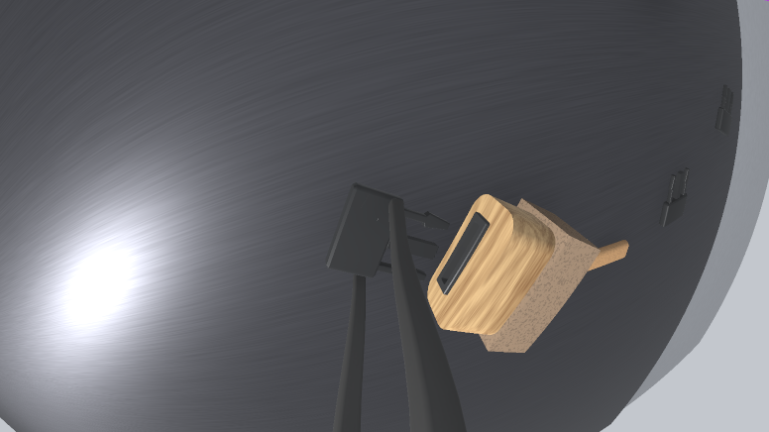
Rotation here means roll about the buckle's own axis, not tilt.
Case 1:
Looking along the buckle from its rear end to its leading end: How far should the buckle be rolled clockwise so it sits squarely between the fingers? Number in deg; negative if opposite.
+27
